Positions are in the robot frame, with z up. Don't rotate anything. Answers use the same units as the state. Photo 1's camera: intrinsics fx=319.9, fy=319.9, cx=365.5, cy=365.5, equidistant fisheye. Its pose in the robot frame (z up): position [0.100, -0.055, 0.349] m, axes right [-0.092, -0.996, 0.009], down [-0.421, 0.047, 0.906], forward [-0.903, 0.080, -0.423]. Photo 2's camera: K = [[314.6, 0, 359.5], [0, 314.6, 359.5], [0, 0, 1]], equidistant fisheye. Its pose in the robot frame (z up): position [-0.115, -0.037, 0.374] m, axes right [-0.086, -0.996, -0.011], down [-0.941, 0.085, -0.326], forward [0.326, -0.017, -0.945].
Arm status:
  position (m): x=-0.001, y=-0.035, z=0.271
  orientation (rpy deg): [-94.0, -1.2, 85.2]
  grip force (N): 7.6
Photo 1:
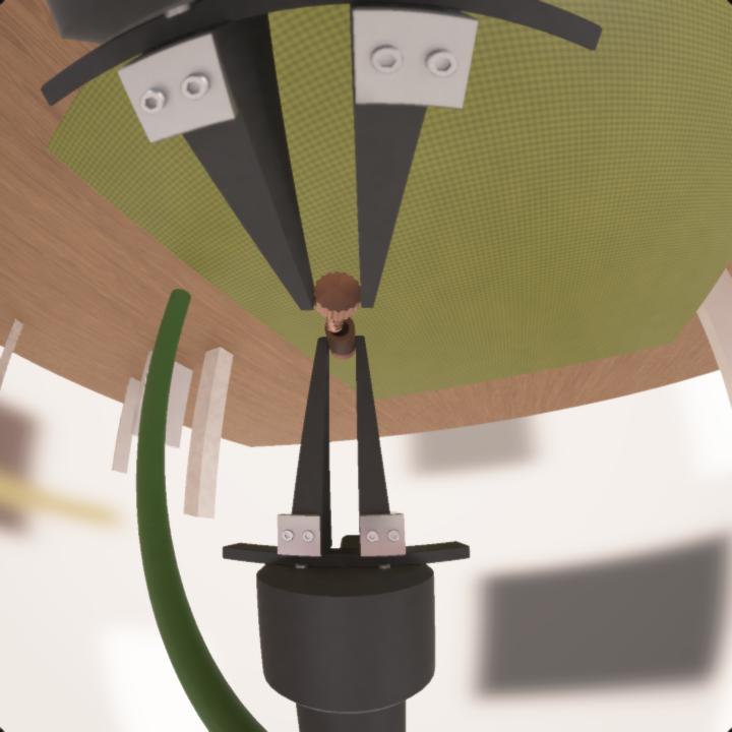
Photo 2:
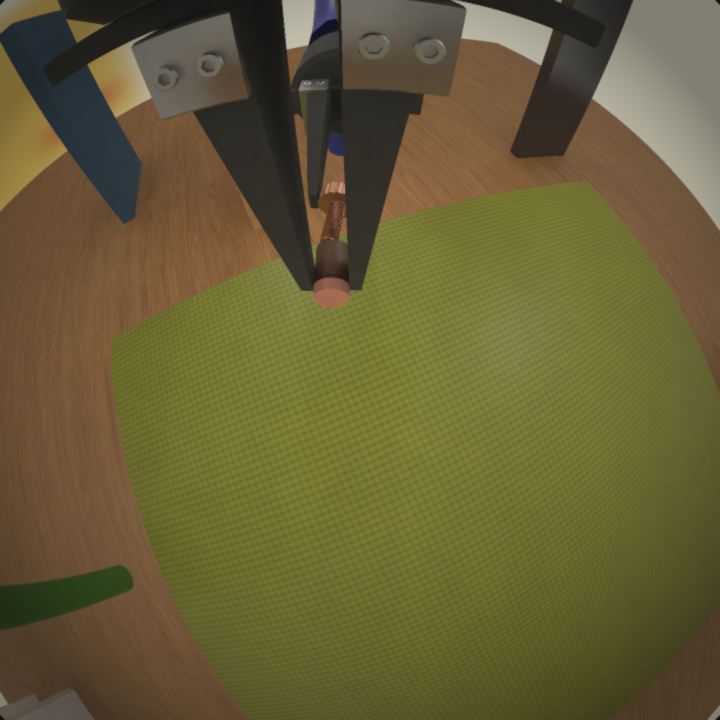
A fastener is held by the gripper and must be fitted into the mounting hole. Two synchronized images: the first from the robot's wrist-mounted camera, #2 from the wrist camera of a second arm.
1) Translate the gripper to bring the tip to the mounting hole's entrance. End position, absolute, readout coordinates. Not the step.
x=-0.004, y=-0.037, z=0.270
